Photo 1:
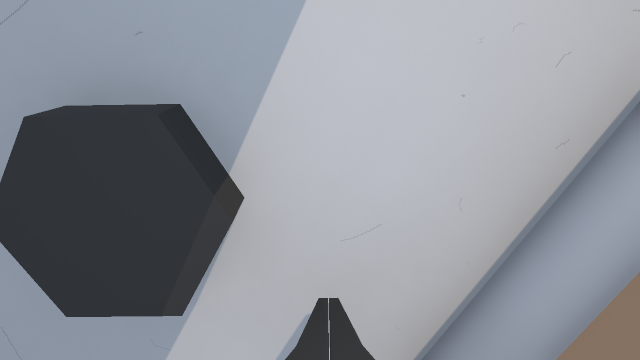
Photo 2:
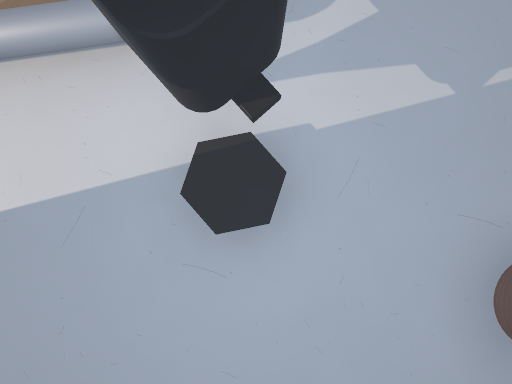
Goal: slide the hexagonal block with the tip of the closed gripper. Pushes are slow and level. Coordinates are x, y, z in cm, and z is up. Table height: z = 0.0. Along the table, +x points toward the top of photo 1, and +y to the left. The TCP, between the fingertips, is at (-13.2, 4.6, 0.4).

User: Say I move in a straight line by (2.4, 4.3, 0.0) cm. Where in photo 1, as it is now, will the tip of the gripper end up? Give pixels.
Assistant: (174, 225)

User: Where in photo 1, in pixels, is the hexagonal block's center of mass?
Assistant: (123, 210)

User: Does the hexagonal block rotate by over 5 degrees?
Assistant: No.
